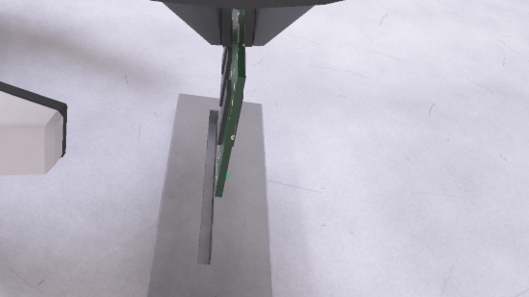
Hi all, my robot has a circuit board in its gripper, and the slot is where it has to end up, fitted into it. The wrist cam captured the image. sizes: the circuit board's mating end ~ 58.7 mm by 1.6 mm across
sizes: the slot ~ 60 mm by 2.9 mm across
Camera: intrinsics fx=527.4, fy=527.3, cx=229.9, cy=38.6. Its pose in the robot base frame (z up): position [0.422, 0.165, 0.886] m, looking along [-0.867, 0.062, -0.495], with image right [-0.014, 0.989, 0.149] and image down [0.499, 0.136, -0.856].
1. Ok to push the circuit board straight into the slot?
Yes. It's lined up and straight, so push it straight in.
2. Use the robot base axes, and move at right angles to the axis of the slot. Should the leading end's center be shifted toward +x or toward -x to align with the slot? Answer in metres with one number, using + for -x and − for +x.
0.0000
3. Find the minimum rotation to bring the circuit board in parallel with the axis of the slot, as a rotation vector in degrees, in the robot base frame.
[0, 0, 0]
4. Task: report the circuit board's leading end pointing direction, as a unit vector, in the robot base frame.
[0.00, 0.00, -1.00]
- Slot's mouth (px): (210, 173)
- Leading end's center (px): (221, 114)
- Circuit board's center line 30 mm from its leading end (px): (239, 17)
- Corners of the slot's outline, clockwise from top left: (210, 109), (218, 110), (210, 264), (198, 262)
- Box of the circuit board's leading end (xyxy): [214, 58, 226, 195]
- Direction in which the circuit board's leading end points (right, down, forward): [-0.15, 0.86, 0.50]
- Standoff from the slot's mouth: 0.0218 m
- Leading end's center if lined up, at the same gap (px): (220, 114)
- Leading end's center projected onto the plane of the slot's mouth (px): (211, 173)
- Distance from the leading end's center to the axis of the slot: 0.0003 m
